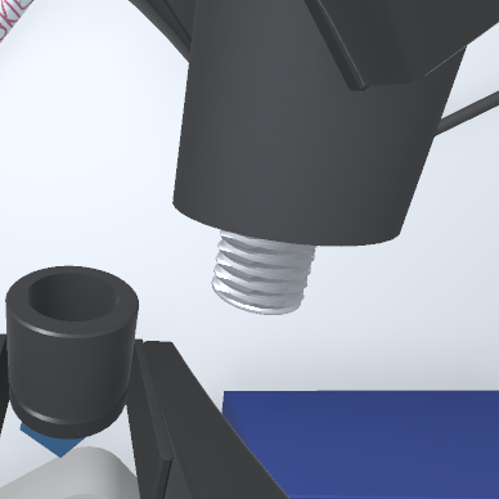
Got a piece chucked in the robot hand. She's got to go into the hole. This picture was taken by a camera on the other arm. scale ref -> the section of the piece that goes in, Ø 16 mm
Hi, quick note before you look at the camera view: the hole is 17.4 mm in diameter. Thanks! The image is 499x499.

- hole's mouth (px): [73, 294]
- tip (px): [254, 293]
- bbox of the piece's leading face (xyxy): [214, 275, 297, 315]
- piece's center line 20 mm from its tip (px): [276, 190]
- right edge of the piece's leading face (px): [296, 299]
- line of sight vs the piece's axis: 62°
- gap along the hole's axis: 0.2 cm
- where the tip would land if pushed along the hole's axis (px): [251, 301]
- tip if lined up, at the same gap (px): [73, 285]
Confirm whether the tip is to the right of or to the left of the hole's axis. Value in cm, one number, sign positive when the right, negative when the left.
3.3
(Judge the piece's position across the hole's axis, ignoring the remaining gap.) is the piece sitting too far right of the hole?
yes
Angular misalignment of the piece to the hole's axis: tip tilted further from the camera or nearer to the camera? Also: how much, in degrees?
1° further
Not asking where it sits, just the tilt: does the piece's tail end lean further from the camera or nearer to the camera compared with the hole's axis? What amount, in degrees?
1° nearer
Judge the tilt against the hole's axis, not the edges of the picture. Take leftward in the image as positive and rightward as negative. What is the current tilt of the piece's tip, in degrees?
-3°
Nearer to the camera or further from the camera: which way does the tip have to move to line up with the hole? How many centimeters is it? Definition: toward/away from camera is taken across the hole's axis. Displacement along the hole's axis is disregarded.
1.0 cm nearer
